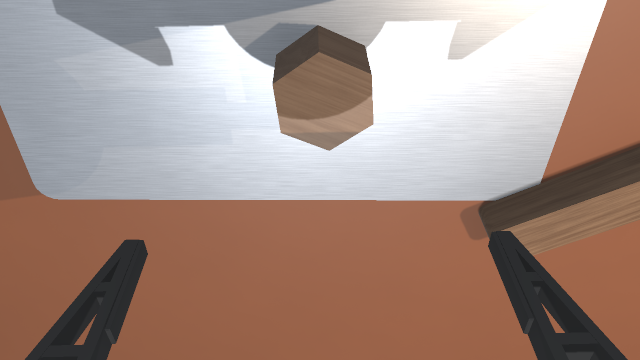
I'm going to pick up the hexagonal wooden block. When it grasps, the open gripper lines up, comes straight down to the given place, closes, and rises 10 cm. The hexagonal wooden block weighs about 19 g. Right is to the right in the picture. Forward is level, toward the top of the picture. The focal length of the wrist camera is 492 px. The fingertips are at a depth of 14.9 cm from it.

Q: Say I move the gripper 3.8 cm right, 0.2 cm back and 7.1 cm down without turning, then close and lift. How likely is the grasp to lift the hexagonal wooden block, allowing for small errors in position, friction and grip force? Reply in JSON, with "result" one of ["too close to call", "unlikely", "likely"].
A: {"result": "unlikely"}

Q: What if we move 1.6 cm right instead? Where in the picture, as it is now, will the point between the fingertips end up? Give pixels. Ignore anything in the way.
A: [370, 241]

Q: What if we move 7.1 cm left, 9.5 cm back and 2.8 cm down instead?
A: [163, 349]

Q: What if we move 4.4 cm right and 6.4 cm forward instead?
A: [512, 37]

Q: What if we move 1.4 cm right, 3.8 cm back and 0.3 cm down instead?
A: [356, 312]

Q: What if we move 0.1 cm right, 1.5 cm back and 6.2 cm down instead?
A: [318, 164]

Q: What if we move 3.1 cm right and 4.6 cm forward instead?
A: [441, 107]

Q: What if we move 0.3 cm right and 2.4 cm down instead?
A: [325, 192]
